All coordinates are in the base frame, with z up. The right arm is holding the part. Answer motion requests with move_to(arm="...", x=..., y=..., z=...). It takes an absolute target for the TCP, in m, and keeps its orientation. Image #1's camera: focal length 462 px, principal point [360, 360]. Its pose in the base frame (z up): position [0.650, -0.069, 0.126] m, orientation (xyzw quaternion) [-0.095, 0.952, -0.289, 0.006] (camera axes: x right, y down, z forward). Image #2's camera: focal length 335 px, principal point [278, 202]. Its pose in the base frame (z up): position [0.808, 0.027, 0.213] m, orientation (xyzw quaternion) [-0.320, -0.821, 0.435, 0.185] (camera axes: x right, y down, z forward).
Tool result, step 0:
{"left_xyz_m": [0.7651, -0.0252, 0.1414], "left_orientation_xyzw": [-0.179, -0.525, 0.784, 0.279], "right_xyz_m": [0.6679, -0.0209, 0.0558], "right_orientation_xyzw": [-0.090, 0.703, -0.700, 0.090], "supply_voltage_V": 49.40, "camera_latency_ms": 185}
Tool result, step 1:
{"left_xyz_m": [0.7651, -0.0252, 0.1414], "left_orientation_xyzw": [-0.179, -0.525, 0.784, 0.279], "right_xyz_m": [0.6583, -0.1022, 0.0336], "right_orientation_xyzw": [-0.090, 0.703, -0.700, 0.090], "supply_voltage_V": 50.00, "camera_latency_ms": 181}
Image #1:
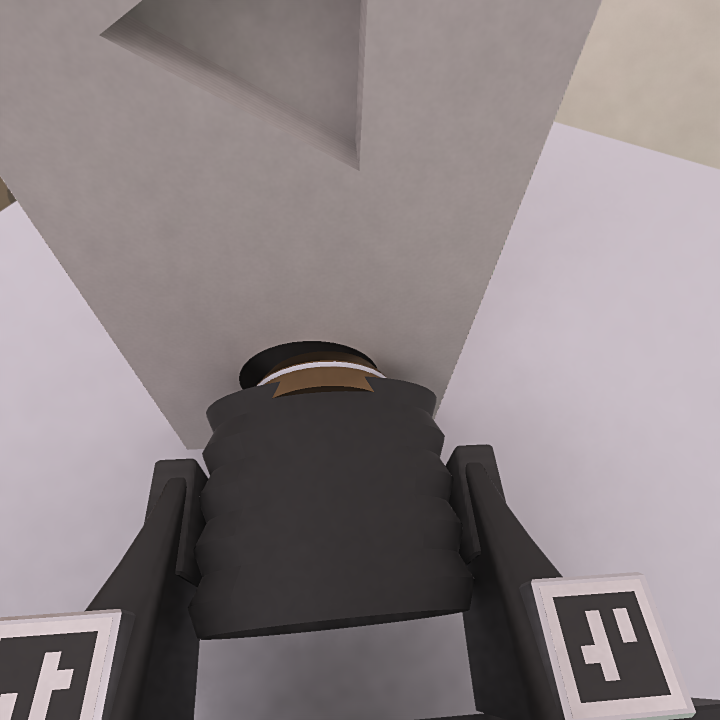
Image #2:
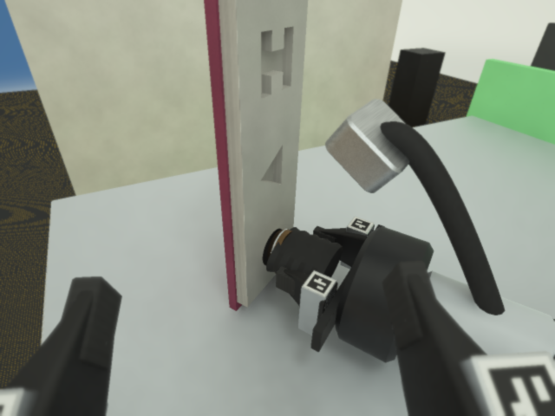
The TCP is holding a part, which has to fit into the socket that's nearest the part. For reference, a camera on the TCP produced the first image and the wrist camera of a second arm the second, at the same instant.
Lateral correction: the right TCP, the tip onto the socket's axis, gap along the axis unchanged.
move_to(arm="right", x=0.6610, y=-0.1015, z=0.0337)

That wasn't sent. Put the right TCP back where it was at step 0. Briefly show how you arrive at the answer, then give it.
Now at [0.6583, -0.1022, 0.0336]
Move by [0.0096, 0.0813, 0.0222]
x: 0.6583 + 0.0096 = 0.6679
y: -0.1022 + 0.0813 = -0.0209
z: 0.0336 + 0.0222 = 0.0558
Answer: move_to(arm="right", x=0.6679, y=-0.0209, z=0.0558)
